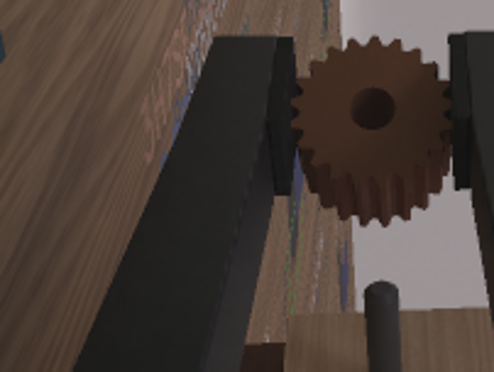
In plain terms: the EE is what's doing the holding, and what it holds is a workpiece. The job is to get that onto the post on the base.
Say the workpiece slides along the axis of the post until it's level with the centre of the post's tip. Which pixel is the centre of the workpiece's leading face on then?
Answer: [381, 250]
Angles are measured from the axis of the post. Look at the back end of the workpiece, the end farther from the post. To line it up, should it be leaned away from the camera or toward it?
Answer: Away
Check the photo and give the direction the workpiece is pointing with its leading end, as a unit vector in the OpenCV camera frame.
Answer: [-0.08, 0.41, 0.91]
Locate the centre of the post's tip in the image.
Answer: [381, 287]
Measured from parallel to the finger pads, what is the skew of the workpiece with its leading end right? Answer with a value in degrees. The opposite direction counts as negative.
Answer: 0
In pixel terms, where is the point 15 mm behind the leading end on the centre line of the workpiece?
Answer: [373, 119]
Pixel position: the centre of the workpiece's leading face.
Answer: [376, 156]
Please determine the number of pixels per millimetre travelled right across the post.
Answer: 6.2
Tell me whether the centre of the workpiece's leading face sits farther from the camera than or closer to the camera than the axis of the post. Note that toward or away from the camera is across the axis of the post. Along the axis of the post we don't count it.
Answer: Farther
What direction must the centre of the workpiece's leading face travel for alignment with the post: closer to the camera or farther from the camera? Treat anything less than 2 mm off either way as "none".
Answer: Closer
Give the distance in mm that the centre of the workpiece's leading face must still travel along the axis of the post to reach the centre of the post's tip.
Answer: 20.6 mm
